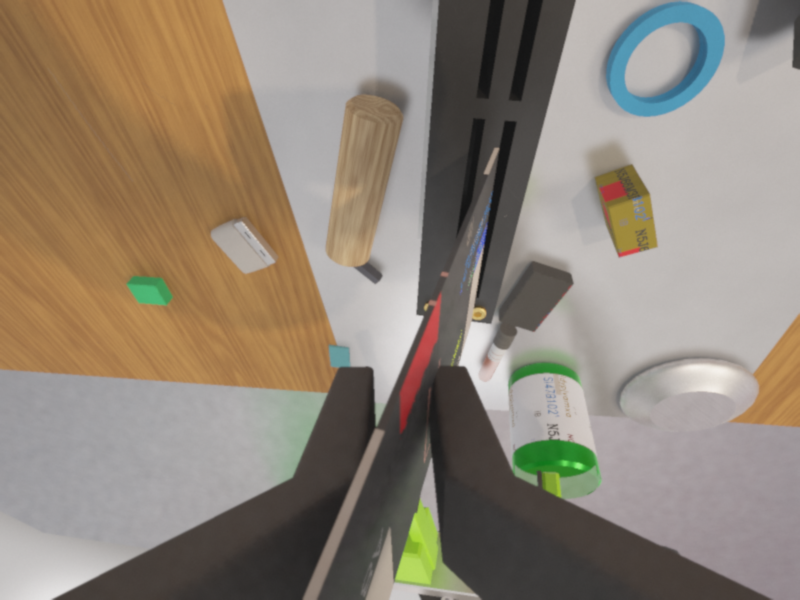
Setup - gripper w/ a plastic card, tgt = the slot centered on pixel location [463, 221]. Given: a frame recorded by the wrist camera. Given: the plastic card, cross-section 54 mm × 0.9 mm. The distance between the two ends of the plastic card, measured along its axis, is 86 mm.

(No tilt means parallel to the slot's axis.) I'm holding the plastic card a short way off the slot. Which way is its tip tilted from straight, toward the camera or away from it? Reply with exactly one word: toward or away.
away
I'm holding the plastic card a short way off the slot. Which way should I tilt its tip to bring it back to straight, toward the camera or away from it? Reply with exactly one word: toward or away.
toward
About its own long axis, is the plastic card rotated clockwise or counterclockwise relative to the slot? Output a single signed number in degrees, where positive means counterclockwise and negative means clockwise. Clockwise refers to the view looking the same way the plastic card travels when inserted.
+2
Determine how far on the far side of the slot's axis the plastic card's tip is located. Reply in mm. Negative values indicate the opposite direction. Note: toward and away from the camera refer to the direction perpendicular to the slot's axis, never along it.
+1
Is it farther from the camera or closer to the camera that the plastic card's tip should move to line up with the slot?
Closer
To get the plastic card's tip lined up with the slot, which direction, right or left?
Left
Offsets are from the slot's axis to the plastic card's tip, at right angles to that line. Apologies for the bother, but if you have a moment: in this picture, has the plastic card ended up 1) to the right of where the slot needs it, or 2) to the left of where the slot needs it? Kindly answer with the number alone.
1
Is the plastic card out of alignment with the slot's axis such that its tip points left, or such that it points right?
Right
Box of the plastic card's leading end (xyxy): [468, 153, 498, 322]
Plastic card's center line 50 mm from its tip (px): (426, 415)
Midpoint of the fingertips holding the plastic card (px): (402, 404)
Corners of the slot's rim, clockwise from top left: (473, 118), (485, 119), (456, 295), (447, 294)
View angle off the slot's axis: 32°
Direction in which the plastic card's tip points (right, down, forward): [0.32, -0.64, 0.70]
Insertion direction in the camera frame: [0.14, -0.68, 0.72]
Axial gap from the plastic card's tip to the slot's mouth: 12 mm
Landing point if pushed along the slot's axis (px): (480, 224)
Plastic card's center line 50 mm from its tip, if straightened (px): (480, 429)
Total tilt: 11°
